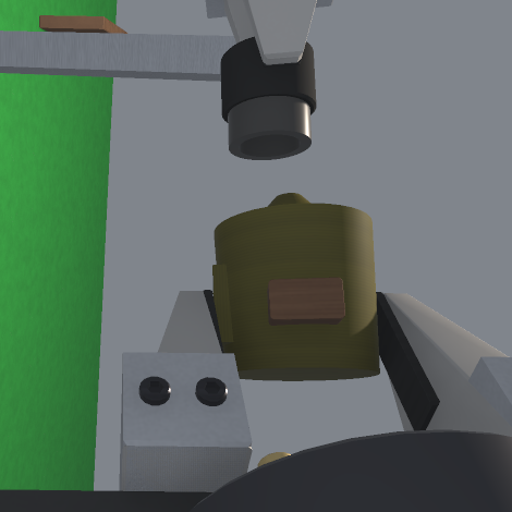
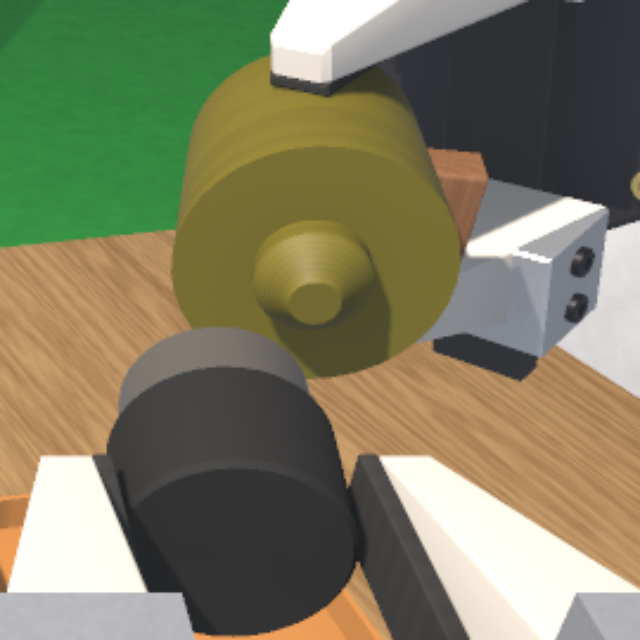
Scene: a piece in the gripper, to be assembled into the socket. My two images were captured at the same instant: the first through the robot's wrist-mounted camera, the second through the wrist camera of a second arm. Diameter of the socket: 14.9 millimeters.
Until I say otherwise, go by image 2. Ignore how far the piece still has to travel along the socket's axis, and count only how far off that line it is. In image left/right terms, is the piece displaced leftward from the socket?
No
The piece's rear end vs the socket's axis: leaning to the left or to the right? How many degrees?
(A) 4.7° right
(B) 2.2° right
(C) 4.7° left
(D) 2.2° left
A
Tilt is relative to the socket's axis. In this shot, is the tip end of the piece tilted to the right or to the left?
It's tilted to the left.
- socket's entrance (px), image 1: [269, 146]
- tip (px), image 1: [288, 197]
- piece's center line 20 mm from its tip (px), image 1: [294, 285]
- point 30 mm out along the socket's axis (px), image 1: [274, 265]
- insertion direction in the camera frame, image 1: [0.01, -0.98, 0.19]
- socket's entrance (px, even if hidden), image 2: [212, 402]
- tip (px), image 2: [314, 303]
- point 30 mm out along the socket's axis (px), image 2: [194, 259]
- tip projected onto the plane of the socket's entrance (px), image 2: [337, 391]
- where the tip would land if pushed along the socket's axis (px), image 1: [285, 125]
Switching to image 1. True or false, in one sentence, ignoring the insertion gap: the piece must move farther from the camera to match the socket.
True, it must move farther from the camera.
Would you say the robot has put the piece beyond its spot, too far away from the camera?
No
